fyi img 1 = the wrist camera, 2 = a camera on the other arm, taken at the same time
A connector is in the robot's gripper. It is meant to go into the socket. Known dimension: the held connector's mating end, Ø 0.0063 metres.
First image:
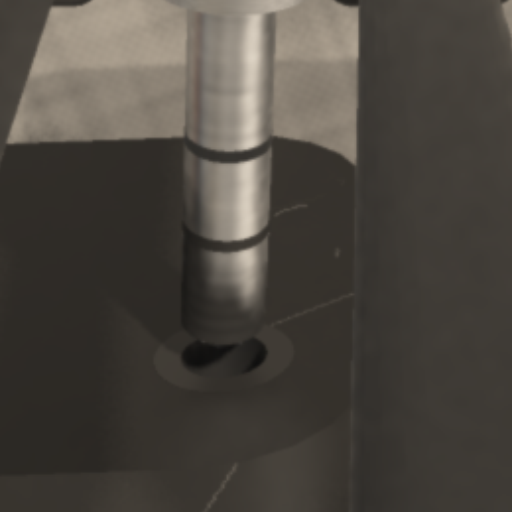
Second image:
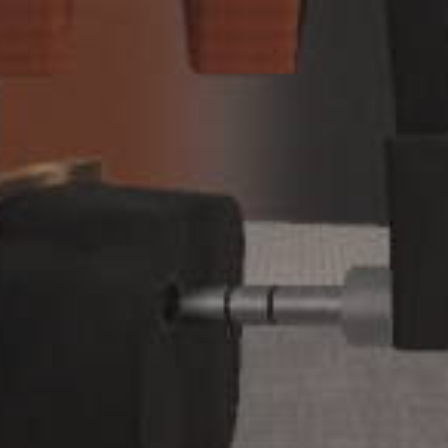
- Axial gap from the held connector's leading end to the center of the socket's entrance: 2.3 mm
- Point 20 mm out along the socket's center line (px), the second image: (285, 317)
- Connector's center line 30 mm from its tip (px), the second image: (354, 306)
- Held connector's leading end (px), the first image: (222, 329)
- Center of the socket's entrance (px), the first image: (224, 355)

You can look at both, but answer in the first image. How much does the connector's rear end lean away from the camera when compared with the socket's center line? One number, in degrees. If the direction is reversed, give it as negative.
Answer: -7

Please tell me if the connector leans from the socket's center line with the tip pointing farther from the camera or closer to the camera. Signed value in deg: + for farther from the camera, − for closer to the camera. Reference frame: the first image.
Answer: 7
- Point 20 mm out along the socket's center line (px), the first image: (208, 111)
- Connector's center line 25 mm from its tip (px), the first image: (231, 36)
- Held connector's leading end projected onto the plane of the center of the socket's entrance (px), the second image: (170, 302)
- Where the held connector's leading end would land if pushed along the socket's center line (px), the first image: (224, 356)
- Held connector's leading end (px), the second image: (183, 303)
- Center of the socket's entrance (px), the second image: (170, 302)

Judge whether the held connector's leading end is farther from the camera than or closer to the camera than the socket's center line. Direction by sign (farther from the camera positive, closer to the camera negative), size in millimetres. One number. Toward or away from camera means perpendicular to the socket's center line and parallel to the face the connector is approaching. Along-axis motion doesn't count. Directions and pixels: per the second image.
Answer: -0.1

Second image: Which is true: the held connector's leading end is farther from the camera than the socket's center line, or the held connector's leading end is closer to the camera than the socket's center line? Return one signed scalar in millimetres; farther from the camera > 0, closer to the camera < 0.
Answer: -0.1
